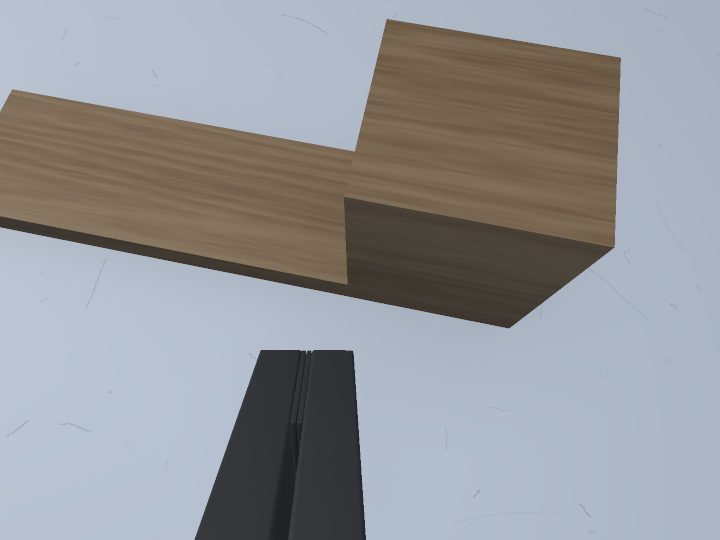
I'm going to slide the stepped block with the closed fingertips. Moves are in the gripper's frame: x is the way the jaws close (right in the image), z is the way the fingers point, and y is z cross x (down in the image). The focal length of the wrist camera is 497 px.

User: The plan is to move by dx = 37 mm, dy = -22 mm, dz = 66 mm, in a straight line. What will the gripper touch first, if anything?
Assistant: The stepped block

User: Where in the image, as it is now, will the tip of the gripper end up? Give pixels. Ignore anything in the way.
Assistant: [441, 189]

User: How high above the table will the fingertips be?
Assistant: 5 mm

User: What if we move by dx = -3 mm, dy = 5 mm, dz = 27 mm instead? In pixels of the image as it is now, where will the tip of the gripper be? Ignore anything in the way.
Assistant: [305, 333]

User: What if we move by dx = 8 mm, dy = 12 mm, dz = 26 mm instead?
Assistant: [347, 357]

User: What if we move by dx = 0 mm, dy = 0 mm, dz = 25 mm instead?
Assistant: [317, 323]

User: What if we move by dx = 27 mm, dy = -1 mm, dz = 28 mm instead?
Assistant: [420, 316]

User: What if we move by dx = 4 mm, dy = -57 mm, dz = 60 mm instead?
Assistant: [335, 72]

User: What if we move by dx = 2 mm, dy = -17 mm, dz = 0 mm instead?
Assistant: [313, 327]
